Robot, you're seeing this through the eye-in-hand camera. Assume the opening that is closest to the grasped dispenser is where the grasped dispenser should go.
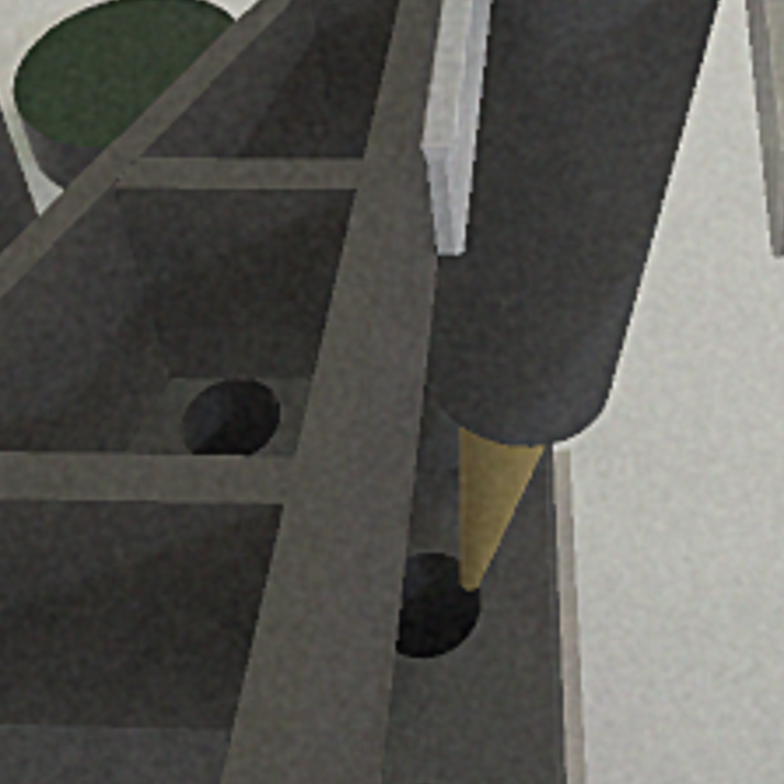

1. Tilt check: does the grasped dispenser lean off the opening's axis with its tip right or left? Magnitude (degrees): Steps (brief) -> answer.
Tip at x=469, y=580
50 mm back along its center line: x=542, y=257
If it were straight, that would be at x=436, y=285
The difference has a component of 109.9 px right
At about 11.09 px/mm, that's 109.9 / 11.09 = 9.9 mm
Its tail end leans asin(9.9 / 50) = 11° that way, so its tip points left
=> Left, 11°

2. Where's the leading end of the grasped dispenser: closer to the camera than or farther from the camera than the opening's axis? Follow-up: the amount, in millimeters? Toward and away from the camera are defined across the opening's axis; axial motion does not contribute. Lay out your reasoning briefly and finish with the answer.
Tip at x=469, y=580, opening at x=426, y=603
Gap along the axis ≈ 0.4 mm
Pushed straight in, it lands at x=470, y=582
Its miss has a component of 13.0 px farther from the camera
Scale that way ≈ 8.64 px/mm
Offset = 13.0 / 8.64 = 1.5 mm
=> Farther, 1.5 mm

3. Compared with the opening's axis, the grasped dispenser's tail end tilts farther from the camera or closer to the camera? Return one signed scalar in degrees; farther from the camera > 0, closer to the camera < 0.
+2

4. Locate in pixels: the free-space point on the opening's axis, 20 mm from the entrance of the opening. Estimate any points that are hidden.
x=410, y=501

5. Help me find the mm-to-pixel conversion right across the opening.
9.3
